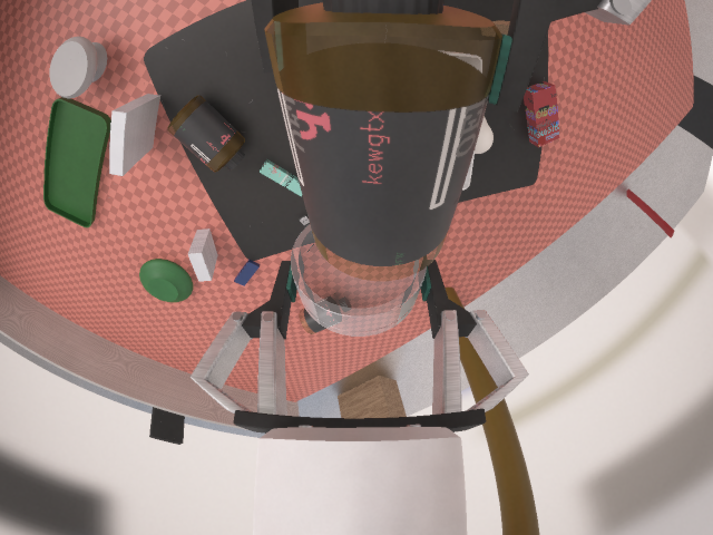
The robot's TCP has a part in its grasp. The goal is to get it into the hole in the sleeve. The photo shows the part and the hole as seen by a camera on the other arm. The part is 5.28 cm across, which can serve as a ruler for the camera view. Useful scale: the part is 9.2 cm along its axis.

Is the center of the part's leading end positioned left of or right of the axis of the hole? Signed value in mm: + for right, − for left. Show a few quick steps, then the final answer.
Leading end at [379, 225], hole at [358, 253]
Gap along the axis ≈ 22.5 mm
Pushed straight in, it lands at [376, 258]
Its miss has a component of 17.9 px right
Scale that way ≈ 2.15 px/mm
Offset = 17.9 / 2.15 = 8.3 mm
Answer: 8.3
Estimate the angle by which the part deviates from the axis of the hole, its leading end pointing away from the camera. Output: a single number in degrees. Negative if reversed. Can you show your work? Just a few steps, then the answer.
If it were straight, the part would be seen about 43° from end-on
It's seen about 39° from end-on
Its tail end leans 43 - 39 = 4° toward the camera, so its leading end points away from the camera
Answer: 4
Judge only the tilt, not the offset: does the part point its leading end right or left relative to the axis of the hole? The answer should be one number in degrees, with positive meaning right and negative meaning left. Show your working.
Leading end at [379, 225]
50 mm back along its center line: [382, 111]
If it were straight, that would be at [387, 106]
The difference has a component of 5.3 px left
At about 3.6 px/mm, that's 5.3 / 3.6 = 1.5 mm
Its tail end leans asin(1.5 / 50) = 2° that way, so its leading end points right
Answer: 2
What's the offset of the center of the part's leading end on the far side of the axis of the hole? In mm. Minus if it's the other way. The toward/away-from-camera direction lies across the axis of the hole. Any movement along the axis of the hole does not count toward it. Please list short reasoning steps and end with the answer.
Leading end at [379, 225], hole at [358, 253]
Gap along the axis ≈ 22.5 mm
Pushed straight in, it lands at [376, 258]
Its miss has a component of 4.4 px toward the camera
Scale that way ≈ 1.72 px/mm
Offset = 4.4 / 1.72 = 2.6 mm
Answer: -2.6
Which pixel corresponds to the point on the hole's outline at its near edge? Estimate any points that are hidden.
[355, 308]
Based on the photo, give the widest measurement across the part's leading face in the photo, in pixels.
121 px
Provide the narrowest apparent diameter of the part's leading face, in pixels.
94 px
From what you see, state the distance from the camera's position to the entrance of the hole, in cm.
13.2 cm
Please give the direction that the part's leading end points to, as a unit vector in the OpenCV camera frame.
[0.04, 0.51, 0.86]
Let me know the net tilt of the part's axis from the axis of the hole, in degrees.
4 degrees
